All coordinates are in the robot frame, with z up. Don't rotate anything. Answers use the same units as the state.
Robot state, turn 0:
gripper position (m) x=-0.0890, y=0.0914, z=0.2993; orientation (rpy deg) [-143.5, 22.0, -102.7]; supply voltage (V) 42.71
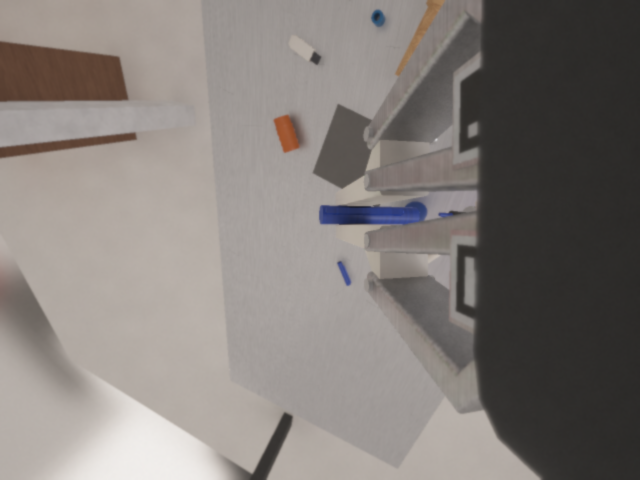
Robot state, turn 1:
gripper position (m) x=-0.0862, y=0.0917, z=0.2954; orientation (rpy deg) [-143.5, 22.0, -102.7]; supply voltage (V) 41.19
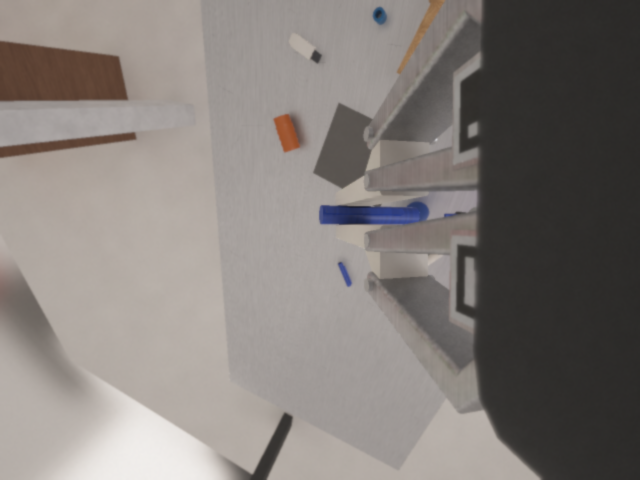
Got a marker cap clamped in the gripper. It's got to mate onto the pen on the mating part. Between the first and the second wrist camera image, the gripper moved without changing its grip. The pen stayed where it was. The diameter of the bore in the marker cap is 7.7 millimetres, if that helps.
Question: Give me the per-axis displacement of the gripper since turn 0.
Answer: x=0.0028, y=0.0003, z=-0.0039
